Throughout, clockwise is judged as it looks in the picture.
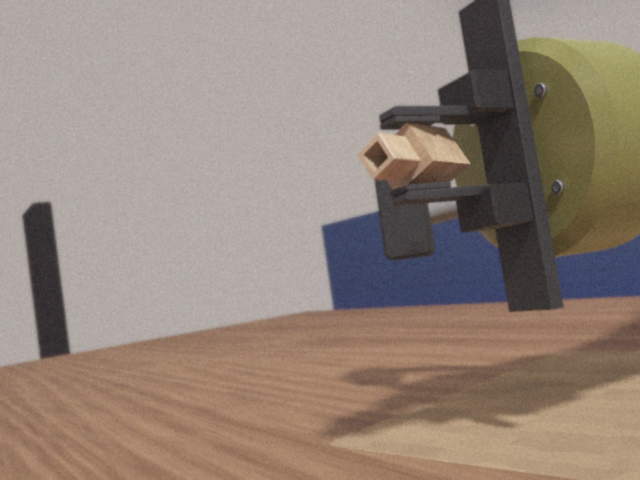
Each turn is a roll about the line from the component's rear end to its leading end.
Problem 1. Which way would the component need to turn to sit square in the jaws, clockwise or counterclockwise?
clockwise
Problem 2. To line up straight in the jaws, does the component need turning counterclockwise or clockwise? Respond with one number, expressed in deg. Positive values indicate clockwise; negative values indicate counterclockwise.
26
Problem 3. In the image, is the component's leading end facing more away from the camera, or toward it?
toward
